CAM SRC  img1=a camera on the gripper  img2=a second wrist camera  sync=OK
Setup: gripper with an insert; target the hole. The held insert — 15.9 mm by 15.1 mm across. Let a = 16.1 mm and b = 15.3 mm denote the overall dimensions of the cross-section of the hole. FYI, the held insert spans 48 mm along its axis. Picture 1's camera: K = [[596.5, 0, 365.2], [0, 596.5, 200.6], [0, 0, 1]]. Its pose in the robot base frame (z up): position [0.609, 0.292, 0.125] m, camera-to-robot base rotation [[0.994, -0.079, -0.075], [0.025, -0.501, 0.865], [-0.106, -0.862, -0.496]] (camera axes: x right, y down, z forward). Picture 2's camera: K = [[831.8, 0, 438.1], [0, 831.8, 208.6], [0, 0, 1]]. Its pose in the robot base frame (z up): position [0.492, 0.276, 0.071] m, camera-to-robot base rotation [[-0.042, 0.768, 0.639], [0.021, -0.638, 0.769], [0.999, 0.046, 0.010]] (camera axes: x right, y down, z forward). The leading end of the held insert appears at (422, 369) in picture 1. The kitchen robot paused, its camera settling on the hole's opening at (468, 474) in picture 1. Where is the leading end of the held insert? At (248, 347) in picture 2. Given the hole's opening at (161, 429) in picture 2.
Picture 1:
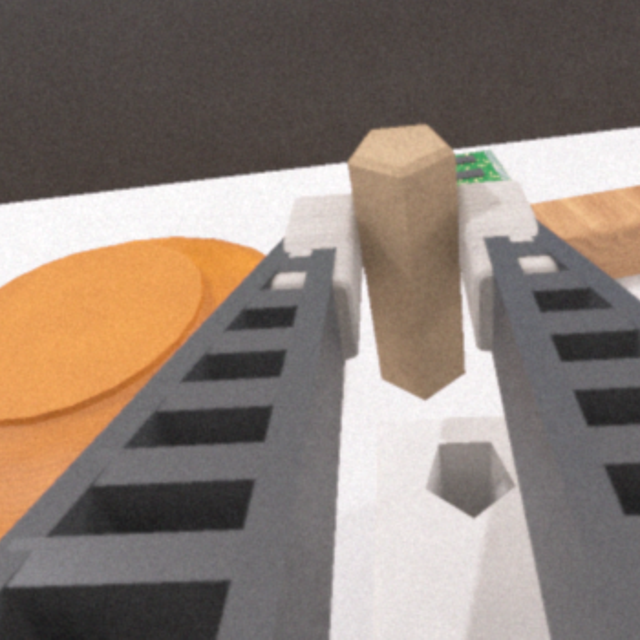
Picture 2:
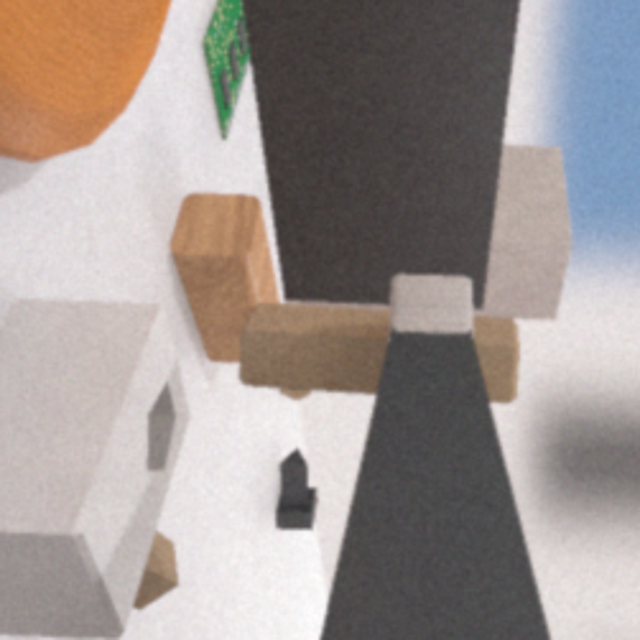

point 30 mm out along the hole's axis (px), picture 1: (464, 353)
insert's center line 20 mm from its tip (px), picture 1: (414, 290)
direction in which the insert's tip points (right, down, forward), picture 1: [0.12, 0.84, 0.53]
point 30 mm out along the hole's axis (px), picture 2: (334, 437)
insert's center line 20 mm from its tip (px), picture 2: (358, 355)
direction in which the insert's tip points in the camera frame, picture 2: [-1.00, -0.06, 0.03]
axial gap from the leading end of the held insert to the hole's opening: 13.1 mm
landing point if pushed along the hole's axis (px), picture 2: (175, 344)
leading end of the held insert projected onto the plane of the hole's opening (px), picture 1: (426, 416)
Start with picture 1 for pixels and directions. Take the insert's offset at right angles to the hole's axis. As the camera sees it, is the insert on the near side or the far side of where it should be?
the far side
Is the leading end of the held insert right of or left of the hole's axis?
left
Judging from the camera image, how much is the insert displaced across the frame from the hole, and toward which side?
7.3 mm toward the left
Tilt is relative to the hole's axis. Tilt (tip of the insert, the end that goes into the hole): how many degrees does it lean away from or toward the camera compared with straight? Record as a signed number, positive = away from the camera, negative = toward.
2°
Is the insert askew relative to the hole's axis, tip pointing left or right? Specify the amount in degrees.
1° right
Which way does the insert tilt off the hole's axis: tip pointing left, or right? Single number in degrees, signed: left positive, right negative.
-1
